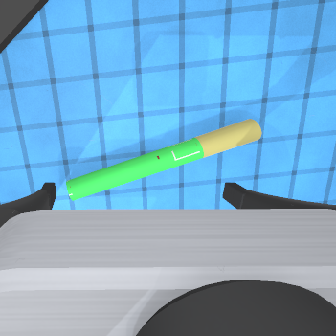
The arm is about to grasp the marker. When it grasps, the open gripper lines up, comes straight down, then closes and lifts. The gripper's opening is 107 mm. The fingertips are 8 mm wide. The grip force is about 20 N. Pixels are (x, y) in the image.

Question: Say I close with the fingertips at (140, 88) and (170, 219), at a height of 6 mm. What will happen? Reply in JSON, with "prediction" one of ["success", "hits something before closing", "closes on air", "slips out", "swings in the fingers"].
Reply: {"prediction": "success"}
